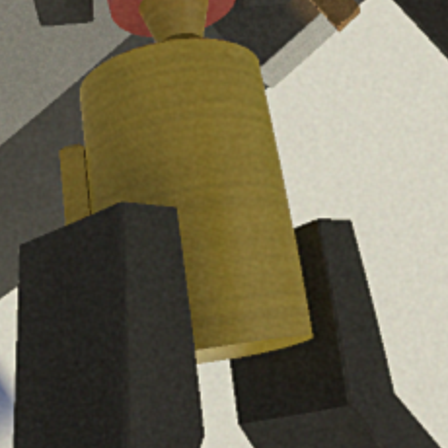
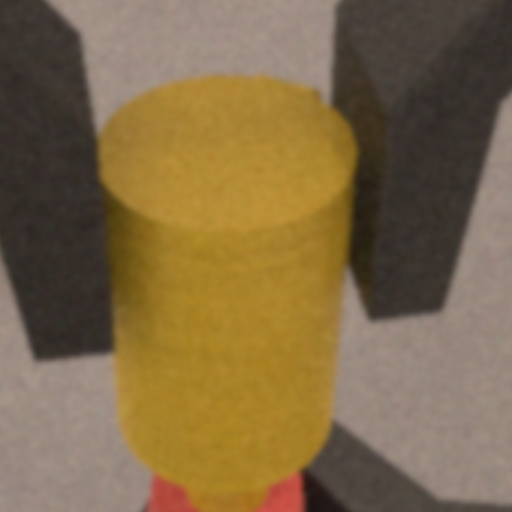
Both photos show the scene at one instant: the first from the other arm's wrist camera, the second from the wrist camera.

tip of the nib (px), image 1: [180, 44]
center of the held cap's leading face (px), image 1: [169, 80]
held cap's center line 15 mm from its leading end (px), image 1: [191, 219]
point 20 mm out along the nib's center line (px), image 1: [210, 229]
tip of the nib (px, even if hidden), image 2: [228, 453]
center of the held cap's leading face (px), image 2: [225, 409]
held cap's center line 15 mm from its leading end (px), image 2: [225, 284]
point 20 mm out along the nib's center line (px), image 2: [236, 289]
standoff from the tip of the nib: 3.1 mm
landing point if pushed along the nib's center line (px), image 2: [224, 432]
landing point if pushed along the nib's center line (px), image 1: [165, 54]

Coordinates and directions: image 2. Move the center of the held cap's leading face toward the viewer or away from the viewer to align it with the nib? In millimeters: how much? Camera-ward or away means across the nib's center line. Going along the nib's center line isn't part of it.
2.4 mm toward

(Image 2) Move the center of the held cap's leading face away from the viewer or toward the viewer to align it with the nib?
toward

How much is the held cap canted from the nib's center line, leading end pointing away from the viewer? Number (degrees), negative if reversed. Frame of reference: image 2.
0

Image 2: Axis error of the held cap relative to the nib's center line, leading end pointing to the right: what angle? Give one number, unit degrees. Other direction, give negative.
1

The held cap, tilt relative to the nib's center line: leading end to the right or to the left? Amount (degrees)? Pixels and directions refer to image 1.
0°
